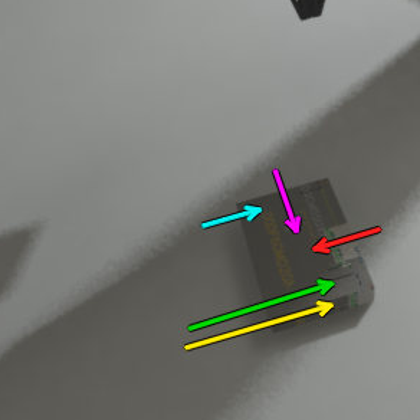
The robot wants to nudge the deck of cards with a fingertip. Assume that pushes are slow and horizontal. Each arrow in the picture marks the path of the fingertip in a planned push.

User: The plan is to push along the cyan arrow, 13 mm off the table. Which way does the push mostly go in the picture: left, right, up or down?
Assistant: right

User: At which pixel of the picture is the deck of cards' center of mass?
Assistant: (302, 250)

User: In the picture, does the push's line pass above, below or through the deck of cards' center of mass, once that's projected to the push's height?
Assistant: Above it

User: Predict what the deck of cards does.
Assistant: It slides, and turns clockwise by about 15° (seen from above).
